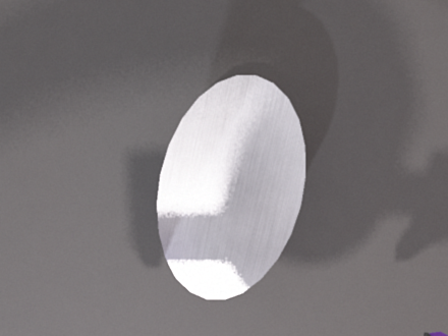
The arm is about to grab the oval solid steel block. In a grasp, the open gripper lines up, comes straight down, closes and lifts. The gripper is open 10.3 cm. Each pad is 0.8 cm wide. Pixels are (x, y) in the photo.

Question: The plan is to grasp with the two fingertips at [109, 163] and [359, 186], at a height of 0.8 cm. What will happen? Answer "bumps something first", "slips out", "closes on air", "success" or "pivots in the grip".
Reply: success
